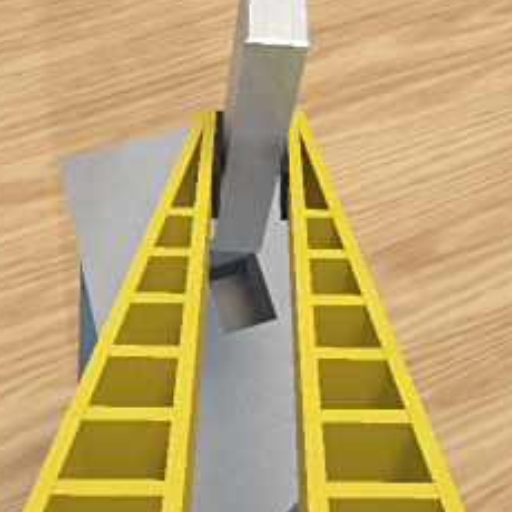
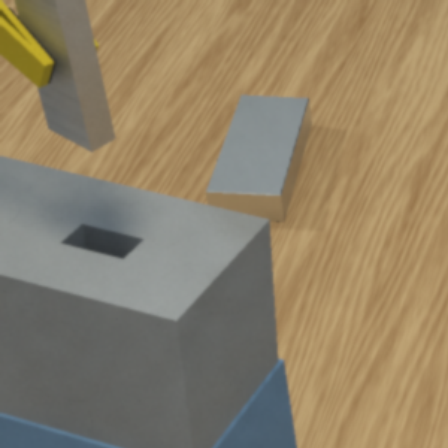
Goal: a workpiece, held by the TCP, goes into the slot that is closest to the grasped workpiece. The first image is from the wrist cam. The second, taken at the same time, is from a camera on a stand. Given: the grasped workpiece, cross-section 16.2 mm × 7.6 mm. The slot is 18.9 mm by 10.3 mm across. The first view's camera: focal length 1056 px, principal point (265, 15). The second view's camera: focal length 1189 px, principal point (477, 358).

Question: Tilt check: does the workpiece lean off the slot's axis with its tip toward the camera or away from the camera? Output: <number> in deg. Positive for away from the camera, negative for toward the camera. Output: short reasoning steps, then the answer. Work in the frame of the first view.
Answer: Tip at (237, 207)
50 mm back along its center line: (272, 19)
If it were straight, that would be at (236, 26)
The difference has a component of 8.1 px away from the camera
At about 6.33 px/mm, that's 8.1 / 6.33 = 1.3 mm
Its back end leans asin(1.3 / 50) = 1° that way, so its tip points toward the camera
Answer: -1
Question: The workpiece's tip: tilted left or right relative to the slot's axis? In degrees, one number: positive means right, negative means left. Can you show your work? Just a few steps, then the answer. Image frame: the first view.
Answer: Tip at (237, 207)
50 mm back along its center line: (272, 19)
If it were straight, that would be at (236, 26)
The difference has a component of 36.0 px right
At about 7.88 px/mm, that's 36.0 / 7.88 = 4.6 mm
Its back end leans asin(4.6 / 50) = 5° that way, so its tip points left
Answer: -5
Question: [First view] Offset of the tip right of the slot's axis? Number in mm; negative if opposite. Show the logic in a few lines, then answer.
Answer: Tip at (237, 207), slot at (236, 280)
Gap along the axis ≈ 31.1 mm
Pushed straight in, it lands at (237, 283)
Its miss has a component of 1.3 px right
Scale that way ≈ 5.33 px/mm
Offset = 1.3 / 5.33 = 0.2 mm
Answer: 0.2
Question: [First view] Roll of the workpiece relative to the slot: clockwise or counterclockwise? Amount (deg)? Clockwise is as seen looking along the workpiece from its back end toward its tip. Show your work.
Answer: Across its tip, its midline runs from (214, 206) to (260, 208)
Matched to the slot, that would run from (215, 212) to (259, 202)
So it's rolled about 18° clockwise
Answer: Clockwise, 18°
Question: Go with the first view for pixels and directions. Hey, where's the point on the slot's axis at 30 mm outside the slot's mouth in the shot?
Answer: (235, 207)
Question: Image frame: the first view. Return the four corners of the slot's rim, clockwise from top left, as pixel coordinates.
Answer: (196, 243), (247, 228), (278, 318), (224, 335)
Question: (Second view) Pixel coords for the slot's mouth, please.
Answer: (102, 241)
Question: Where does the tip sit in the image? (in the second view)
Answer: (82, 135)
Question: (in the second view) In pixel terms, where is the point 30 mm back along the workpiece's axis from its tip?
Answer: (55, 24)
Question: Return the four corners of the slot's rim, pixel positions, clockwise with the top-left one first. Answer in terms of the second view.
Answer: (60, 243), (82, 223), (144, 239), (123, 259)
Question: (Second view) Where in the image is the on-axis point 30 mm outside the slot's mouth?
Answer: (85, 139)
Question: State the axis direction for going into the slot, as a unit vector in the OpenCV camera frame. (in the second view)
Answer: [-0.06, 0.78, 0.62]
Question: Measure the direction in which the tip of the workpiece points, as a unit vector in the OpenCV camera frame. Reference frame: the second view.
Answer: [-0.02, 0.72, 0.69]
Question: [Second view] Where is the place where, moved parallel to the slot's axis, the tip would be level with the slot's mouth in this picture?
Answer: (100, 240)
